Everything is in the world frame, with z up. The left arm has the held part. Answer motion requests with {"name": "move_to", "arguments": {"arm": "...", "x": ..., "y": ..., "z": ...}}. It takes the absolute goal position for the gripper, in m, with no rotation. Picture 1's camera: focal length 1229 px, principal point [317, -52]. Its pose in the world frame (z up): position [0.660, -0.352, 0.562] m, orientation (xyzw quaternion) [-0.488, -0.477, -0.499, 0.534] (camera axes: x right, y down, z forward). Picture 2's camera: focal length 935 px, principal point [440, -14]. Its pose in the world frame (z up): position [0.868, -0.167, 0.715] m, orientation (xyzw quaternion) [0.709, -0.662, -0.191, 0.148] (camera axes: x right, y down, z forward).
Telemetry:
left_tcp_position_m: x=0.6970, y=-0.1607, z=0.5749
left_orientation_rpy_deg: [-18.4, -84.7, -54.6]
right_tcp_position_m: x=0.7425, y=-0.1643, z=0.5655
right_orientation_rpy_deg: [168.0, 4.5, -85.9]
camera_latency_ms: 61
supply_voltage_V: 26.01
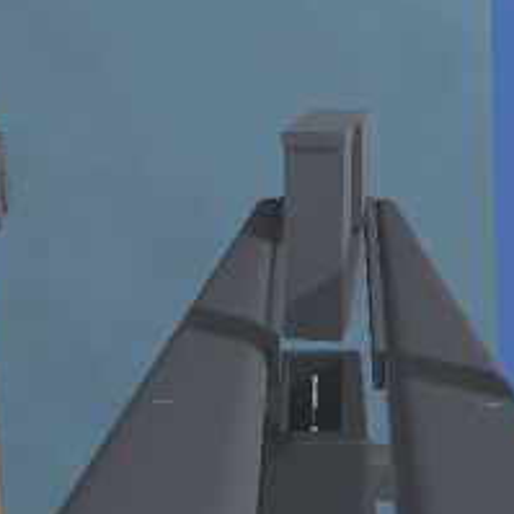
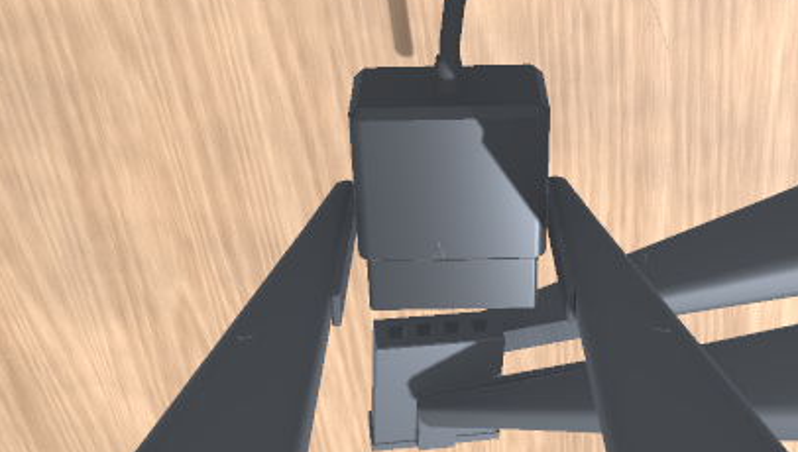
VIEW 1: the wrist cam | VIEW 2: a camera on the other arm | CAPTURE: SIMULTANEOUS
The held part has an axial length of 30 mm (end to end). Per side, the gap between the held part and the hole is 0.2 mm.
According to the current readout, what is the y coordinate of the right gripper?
-0.1643 m
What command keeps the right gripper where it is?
{"name": "move_to", "arguments": {"arm": "right", "x": 0.7425, "y": -0.1643, "z": 0.5655}}
